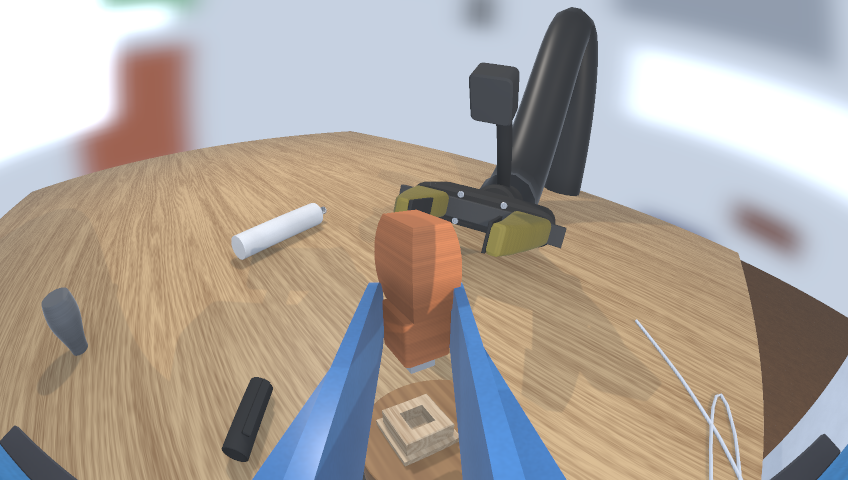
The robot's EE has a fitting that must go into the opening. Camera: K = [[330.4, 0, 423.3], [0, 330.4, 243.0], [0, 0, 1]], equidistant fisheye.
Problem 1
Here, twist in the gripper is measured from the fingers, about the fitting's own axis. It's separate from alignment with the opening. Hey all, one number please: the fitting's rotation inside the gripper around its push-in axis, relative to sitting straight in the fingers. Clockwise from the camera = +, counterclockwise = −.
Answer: -30°
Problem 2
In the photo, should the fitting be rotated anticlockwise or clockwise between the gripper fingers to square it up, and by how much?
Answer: It should be rotated 30° clockwise between the fingers.
